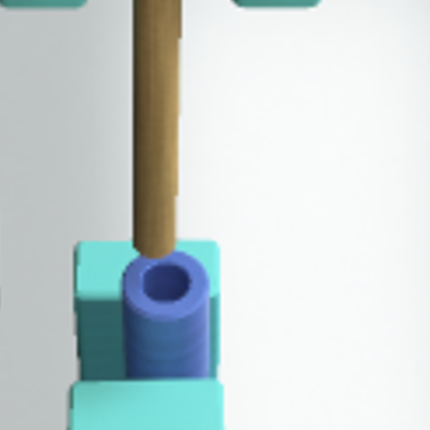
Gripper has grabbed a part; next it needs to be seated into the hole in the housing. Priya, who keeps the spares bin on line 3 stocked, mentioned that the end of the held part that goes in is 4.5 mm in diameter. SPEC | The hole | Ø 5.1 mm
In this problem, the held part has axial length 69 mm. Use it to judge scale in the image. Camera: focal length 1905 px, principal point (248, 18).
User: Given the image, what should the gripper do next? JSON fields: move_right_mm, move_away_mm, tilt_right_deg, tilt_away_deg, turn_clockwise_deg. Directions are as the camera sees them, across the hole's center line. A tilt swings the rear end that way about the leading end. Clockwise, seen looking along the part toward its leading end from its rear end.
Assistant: {"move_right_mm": 1.0, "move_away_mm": -2.4, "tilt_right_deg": -1, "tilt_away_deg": -4, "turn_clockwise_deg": 0}
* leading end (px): (154, 242)
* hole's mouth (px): (164, 281)
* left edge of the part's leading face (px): (132, 242)
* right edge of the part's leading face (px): (176, 242)
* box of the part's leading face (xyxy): [132, 226, 176, 258]
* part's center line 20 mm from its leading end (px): (156, 100)
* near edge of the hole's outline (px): (165, 301)
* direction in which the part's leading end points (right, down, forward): [-0.04, 0.76, 0.65]
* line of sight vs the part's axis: 43°
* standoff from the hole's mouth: 3.5 mm
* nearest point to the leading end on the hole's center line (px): (164, 260)
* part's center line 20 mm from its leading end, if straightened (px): (151, 112)
